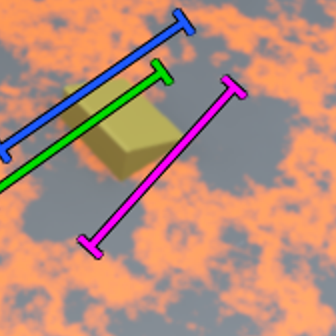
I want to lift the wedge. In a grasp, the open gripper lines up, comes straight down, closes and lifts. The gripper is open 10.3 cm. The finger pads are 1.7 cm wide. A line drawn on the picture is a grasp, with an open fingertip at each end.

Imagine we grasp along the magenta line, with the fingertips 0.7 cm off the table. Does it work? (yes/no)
no
